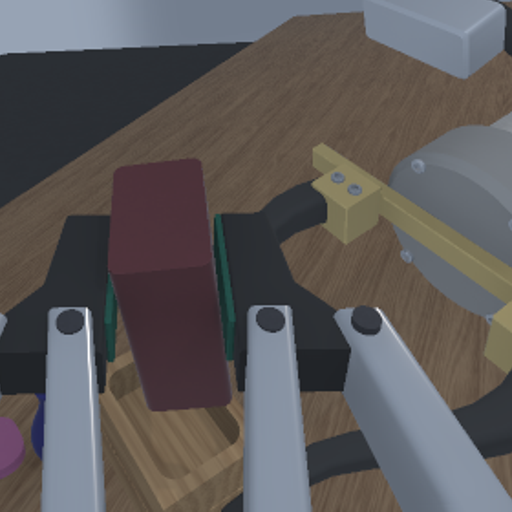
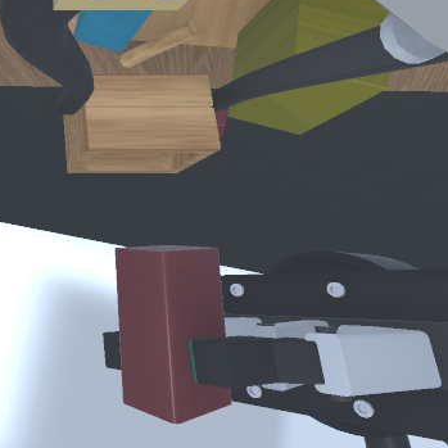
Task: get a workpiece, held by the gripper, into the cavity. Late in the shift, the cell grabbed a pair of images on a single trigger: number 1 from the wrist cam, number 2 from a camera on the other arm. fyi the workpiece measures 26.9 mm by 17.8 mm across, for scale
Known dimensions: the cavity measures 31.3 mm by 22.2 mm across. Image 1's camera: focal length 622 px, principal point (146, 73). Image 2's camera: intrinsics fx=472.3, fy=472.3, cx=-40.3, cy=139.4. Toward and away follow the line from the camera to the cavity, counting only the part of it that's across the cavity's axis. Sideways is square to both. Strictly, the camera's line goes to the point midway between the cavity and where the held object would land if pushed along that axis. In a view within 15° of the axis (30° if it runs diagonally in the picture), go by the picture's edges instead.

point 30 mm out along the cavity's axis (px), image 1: (170, 321)
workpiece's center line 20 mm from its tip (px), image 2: (171, 318)
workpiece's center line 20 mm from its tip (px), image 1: (174, 290)

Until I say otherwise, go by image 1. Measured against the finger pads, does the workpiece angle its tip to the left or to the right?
right
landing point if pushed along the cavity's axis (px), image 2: (154, 161)

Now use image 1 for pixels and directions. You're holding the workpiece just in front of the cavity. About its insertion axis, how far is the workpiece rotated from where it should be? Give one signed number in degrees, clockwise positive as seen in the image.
+31.4°

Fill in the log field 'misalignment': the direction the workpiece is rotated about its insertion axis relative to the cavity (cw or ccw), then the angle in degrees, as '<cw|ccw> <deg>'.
cw 31.4
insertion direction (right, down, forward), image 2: [0.00, -0.95, 0.31]
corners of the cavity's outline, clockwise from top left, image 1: (102, 378), (174, 339), (247, 434), (168, 487)
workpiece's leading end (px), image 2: (166, 248)
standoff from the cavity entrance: 26.7 mm
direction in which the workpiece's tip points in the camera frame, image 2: [0.00, -0.99, 0.16]

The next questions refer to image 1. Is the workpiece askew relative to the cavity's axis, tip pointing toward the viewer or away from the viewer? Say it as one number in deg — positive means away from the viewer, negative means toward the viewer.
5.0

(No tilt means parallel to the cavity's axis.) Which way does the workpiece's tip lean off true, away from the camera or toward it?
Away
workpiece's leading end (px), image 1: (186, 348)

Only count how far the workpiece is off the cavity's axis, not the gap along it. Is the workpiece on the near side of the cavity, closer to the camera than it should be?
Yes

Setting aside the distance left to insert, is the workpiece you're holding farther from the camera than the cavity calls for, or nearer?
Nearer
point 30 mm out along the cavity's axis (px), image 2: (148, 259)
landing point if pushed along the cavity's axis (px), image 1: (185, 422)
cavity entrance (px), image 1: (171, 405)
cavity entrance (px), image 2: (137, 162)
